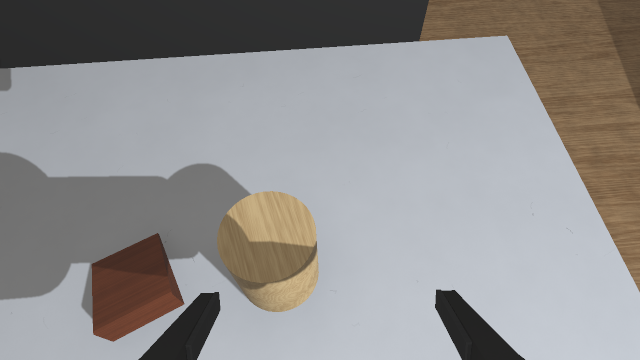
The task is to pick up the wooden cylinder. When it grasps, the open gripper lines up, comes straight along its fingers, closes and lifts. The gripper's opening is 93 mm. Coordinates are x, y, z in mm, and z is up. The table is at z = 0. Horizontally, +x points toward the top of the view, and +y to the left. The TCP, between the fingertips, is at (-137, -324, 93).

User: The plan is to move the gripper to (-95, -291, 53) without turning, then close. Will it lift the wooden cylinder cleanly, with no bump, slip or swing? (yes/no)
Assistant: yes

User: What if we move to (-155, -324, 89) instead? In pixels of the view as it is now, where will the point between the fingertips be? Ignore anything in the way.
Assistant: (327, 345)
